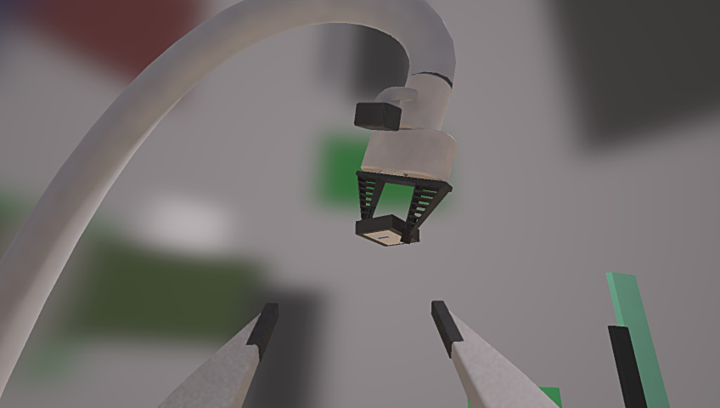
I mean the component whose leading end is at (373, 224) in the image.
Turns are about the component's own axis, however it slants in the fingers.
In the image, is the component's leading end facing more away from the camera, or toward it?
Toward
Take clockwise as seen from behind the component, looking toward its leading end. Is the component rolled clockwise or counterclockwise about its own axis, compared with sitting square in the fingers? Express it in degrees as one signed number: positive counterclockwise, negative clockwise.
-21
